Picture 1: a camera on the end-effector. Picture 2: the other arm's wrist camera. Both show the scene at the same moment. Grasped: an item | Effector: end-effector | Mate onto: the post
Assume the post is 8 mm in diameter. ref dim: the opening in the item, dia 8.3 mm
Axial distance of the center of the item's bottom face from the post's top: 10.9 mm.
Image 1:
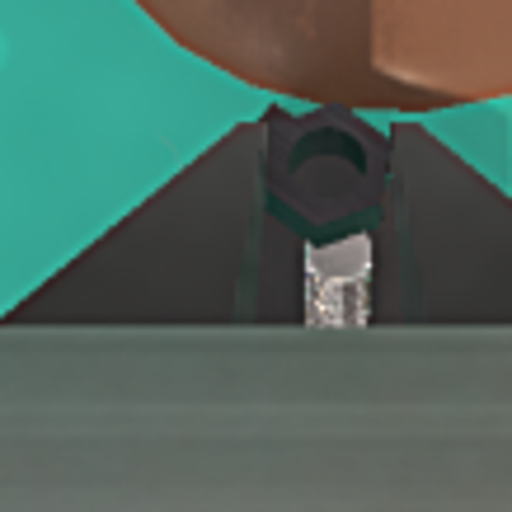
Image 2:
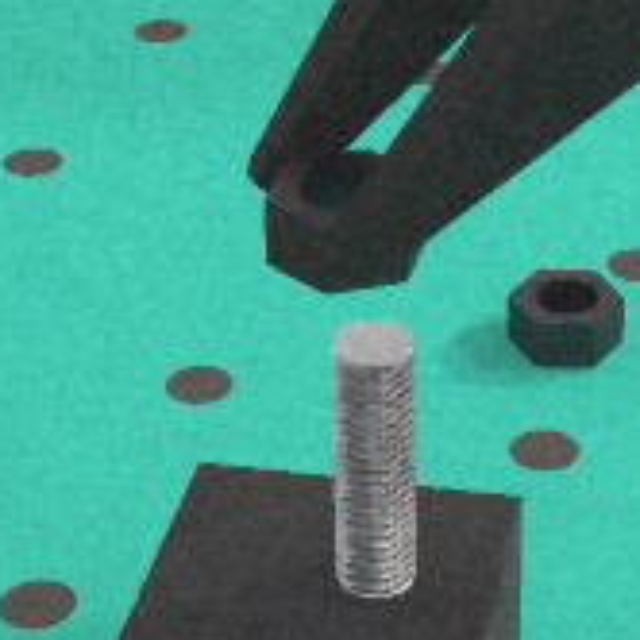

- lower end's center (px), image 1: (327, 188)
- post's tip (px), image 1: (338, 250)
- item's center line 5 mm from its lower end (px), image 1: (327, 169)
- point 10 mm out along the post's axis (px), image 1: (339, 216)
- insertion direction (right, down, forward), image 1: [-0.01, 0.46, 0.89]
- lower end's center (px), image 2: (347, 254)
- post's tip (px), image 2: (372, 341)
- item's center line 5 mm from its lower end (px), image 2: (346, 205)
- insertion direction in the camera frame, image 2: [-0.03, 0.86, 0.51]
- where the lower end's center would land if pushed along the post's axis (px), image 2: (349, 356)
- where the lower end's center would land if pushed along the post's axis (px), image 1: (327, 227)
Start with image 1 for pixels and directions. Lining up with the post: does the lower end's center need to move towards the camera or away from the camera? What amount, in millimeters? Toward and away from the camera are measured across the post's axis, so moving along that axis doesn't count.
towards, 3 mm
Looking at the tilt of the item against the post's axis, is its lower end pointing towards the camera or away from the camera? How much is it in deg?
0°
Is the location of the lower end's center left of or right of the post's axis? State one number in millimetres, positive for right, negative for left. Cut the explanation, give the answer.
-1
